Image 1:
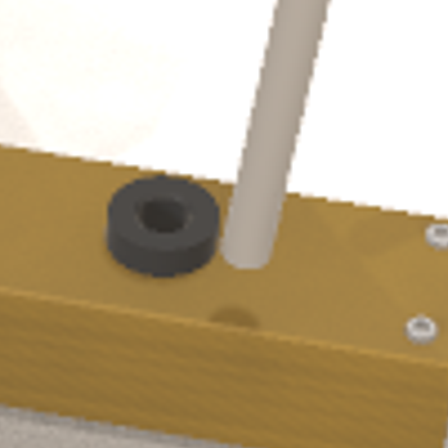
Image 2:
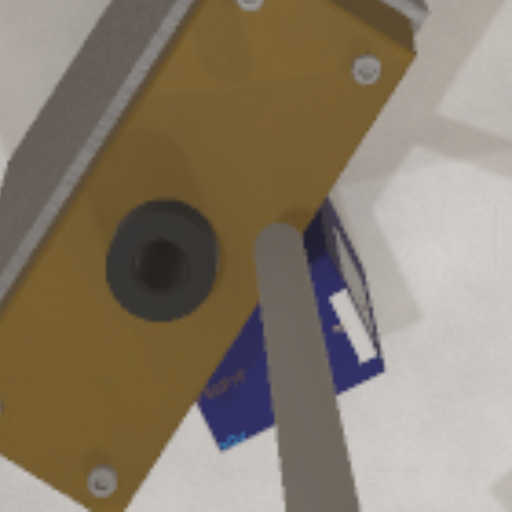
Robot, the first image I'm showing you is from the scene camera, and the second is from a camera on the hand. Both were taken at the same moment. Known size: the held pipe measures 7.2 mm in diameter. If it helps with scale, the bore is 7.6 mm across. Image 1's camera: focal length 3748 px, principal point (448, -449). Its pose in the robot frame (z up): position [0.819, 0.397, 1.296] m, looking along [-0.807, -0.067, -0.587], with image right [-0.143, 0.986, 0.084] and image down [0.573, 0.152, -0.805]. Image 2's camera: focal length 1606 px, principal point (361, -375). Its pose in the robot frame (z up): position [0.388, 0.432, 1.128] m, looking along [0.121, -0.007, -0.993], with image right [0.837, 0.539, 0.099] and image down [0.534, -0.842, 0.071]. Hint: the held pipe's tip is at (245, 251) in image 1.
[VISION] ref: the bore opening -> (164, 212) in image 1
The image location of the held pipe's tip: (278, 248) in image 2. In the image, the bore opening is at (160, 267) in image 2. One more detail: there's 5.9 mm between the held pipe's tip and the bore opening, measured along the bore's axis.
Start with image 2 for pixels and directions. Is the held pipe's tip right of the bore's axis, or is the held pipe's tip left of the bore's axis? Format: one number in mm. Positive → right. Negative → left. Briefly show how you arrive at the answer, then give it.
Tip at (278, 248), bore at (160, 267)
Gap along the axis ≈ 5.9 mm
Pushed straight in, it lands at (280, 231)
Its miss has a component of 111.4 px right
Scale that way ≈ 6.8 px/mm
Offset = 111.4 / 6.8 = 16.4 mm
Answer: 16.4
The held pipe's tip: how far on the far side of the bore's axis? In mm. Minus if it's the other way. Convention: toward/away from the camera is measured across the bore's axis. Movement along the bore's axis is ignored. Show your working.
Image 2: tip at (278, 248), bore at (160, 267)
Image 1: tip at (245, 251), bore at (164, 212)
Let g be the gap along the axis, d the offset away from image 2's camera, and s the offset to the right in image 2
s ≈ 16.4 mm
In image 2 it looks -6.4 mm out along the axis: 0.4 g + 0.91 d - 0.07 s = -6.4
In image 1 it looks -4.6 mm out along the axis: 0.76 g - 0.15 d - 0.63 s = -4.6
Solving: g = 5.9 mm, d = -8.4 mm
Answer: -8.4
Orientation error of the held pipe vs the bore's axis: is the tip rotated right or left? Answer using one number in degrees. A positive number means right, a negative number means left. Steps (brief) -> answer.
Tip at (278, 248)
50 mm back along its center line: (304, 398)
If it were straight, that would be at (262, 428)
The difference has a component of 36.1 px right
At about 8.89 px/mm, that's 36.1 / 8.89 = 4.1 mm
Its rear end leans asin(4.1 / 50) = 5° that way, so its tip points left
Answer: -5
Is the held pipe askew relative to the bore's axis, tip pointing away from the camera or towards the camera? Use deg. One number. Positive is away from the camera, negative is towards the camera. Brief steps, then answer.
Tip at (278, 248)
50 mm back along its center line: (304, 398)
If it were straight, that would be at (262, 428)
The difference has a component of 34.8 px towards the camera
At about 8.84 px/mm, that's 34.8 / 8.84 = 3.9 mm
Its rear end leans asin(3.9 / 50) = 4° that way, so its tip points away from the camera
Answer: 4
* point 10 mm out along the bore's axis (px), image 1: (168, 158)
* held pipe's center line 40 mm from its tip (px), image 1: (294, 40)
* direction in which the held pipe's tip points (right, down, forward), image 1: [-0.19, 0.82, 0.55]
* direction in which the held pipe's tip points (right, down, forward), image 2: [-0.11, 0.05, 0.99]
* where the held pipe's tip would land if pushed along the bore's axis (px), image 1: (242, 282)
